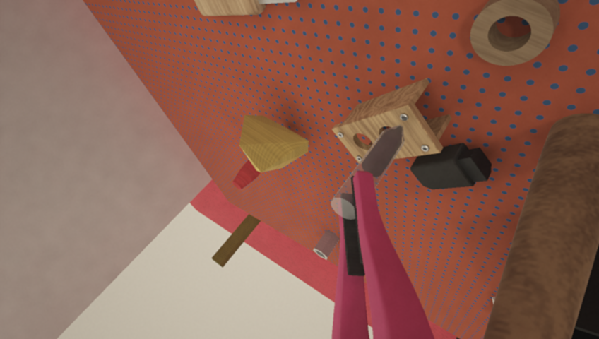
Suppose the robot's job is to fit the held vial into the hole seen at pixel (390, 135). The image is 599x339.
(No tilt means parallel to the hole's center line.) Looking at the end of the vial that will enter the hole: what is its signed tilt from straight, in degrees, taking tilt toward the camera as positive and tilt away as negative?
-10°

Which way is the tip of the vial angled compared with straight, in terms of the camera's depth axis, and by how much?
Away from the camera, 10°

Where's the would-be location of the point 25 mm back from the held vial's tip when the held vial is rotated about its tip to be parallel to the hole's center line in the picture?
(378, 159)

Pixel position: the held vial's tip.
(400, 127)

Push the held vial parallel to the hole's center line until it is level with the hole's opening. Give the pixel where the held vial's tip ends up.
(402, 123)

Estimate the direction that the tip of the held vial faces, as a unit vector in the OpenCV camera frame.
[0.56, -0.61, 0.56]

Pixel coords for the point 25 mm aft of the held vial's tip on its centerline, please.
(381, 154)

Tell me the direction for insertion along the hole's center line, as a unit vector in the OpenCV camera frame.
[0.58, -0.70, 0.42]

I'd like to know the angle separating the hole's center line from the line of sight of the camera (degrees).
51

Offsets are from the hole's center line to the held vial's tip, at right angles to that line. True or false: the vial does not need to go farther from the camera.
False

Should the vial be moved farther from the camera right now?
Yes
